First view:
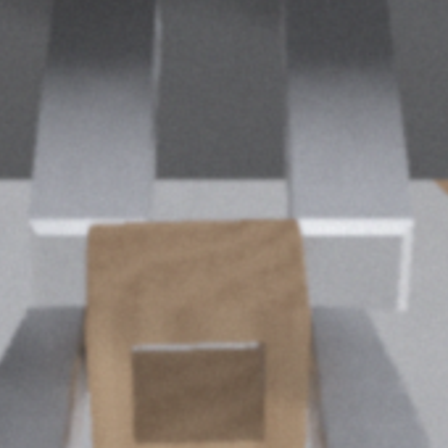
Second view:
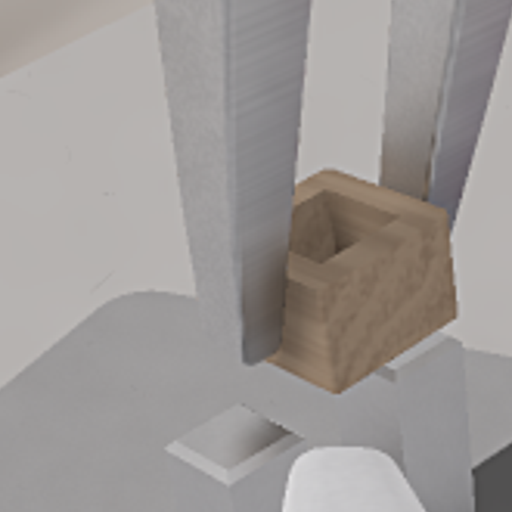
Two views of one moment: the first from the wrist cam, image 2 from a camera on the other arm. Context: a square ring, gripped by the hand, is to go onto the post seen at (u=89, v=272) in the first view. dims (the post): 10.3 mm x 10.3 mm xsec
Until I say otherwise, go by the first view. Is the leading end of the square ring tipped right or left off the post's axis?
Left
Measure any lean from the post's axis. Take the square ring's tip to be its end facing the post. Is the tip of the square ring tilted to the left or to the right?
The tip is tilted to the left.
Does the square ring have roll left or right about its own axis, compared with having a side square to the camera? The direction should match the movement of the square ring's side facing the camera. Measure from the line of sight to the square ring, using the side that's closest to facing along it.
Right
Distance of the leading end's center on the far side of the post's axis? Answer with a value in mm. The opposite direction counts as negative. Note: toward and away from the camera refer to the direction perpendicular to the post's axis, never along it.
-2.9
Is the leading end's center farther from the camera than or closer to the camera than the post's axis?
Closer
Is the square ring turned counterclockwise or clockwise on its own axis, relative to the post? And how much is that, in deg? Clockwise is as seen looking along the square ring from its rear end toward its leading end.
0°
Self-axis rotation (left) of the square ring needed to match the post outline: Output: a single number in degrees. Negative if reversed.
0
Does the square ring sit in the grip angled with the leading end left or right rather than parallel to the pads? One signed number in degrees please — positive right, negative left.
-2
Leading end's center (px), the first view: (194, 300)
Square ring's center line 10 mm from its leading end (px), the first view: (198, 380)
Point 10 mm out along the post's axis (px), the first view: (83, 347)
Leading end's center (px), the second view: (340, 329)
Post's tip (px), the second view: (395, 340)
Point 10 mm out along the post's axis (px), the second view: (386, 257)
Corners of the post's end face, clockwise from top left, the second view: (339, 344), (395, 312), (450, 336), (394, 369)
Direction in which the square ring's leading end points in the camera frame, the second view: [0.11, 0.75, 0.65]
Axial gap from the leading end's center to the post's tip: 6.6 mm
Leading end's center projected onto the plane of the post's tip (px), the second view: (347, 384)
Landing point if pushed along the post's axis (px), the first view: (195, 251)
